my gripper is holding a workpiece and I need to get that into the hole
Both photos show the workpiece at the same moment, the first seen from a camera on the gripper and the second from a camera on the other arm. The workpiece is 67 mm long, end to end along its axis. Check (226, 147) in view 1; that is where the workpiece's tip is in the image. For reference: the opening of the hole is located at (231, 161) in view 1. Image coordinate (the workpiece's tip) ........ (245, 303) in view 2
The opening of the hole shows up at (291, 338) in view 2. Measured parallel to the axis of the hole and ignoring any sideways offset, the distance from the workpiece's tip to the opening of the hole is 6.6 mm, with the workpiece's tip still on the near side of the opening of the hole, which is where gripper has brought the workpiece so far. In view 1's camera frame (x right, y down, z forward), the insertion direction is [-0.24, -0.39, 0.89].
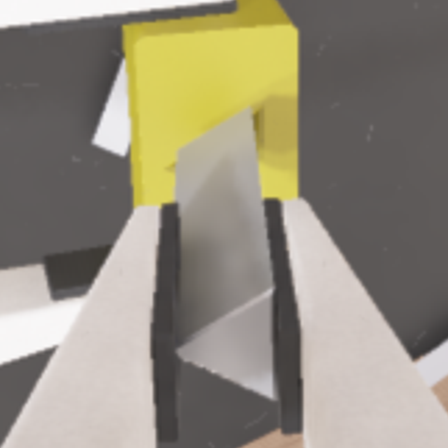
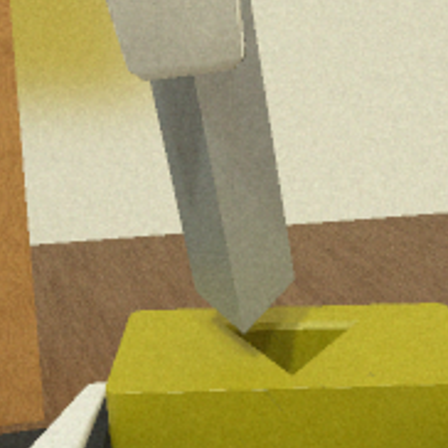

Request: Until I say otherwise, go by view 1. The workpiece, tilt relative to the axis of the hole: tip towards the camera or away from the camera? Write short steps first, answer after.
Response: Tip at (226, 147)
50 mm back along its center line: (234, 281)
If it were straight, that would be at (298, 314)
The difference has a component of 51.8 px towards the camera
At about 6.35 px/mm, that's 51.8 / 6.35 = 8.2 mm
Its tail end leans asin(8.2 / 50) = 9° that way, so its tip points away from the camera
Final answer: Away
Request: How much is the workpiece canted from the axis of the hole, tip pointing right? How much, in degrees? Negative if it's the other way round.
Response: 7
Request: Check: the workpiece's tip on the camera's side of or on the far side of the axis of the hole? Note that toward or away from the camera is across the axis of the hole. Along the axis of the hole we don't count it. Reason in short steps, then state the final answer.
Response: View 1: tip at (226, 147), hole at (231, 161)
View 2: tip at (245, 303), hole at (291, 338)
Let g be the gap along the axis, d the offset away from view 1's camera, and s the offset to the right in view 1
s ≈ 0.4 mm
In view 1 it looks -2.6 mm out along the axis: 0.49 g + 0.87 d = -2.6
In view 2 it looks 5.2 mm out along the axis: 0.91 g + 0.14 d + 0.4 s = 5.2
Solving: g = 6.6 mm, d = -6.7 mm
Final answer: Camera's side
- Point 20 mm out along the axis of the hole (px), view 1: (254, 217)
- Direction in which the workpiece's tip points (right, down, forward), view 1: [-0.08, -0.29, 0.95]
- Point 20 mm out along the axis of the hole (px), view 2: (288, 209)
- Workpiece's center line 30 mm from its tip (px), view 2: (208, 106)
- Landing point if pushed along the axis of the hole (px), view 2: (247, 345)
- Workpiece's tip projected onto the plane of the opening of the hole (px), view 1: (219, 130)
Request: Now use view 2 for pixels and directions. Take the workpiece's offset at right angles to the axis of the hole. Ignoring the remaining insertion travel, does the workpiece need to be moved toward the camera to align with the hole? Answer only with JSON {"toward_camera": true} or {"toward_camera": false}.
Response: {"toward_camera": false}
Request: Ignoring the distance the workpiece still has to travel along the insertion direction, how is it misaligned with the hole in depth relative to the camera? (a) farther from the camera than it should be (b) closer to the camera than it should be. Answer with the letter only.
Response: b
